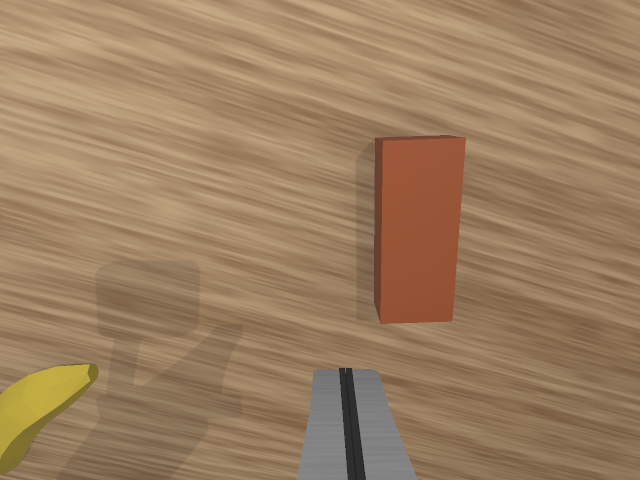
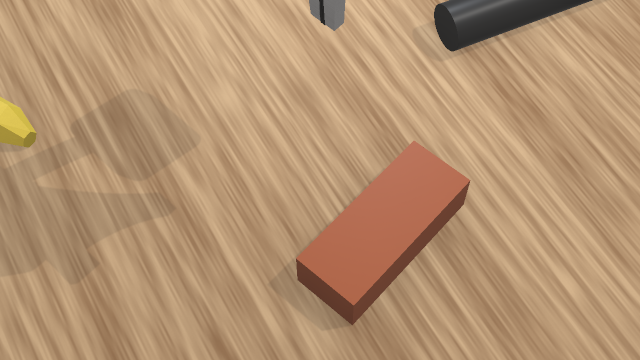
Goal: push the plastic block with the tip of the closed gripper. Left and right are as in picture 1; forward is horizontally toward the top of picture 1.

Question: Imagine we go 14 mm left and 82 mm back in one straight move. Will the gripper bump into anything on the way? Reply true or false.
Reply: false
